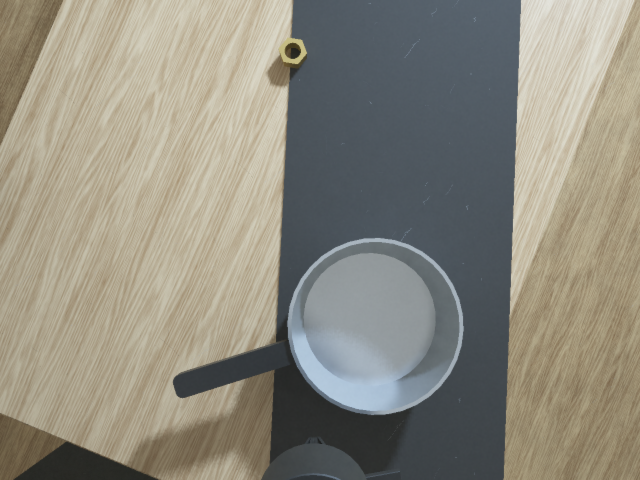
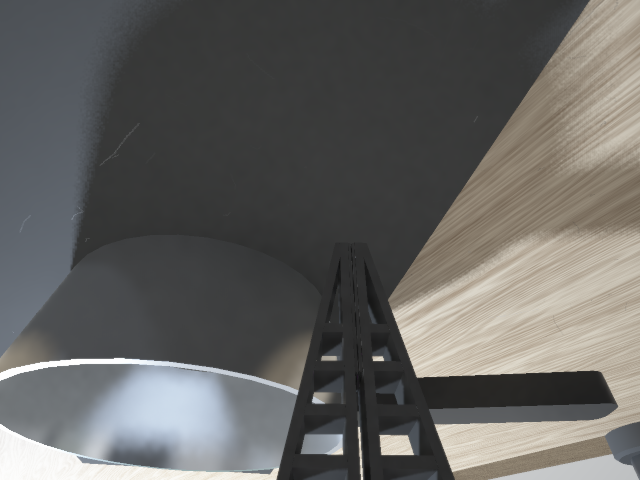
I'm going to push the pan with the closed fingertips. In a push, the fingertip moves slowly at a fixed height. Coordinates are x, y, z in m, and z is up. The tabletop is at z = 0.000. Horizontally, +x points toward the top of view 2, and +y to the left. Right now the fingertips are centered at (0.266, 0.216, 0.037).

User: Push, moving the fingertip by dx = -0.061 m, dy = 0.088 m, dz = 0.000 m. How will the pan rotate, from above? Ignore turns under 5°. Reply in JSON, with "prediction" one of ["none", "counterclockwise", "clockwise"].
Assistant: {"prediction": "counterclockwise"}

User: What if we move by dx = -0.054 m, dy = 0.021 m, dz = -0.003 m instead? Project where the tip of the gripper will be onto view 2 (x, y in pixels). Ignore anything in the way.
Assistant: (293, 330)

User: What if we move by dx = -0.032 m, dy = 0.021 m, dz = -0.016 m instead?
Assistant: (291, 274)

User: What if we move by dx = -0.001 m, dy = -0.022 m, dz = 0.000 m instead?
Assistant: (418, 258)

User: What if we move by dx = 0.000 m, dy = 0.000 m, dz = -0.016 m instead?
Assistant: (347, 220)

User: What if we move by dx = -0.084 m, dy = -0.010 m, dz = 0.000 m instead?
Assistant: (359, 367)

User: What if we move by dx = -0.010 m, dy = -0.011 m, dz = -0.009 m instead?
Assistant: (377, 253)

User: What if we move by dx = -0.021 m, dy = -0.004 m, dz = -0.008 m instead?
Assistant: (354, 276)
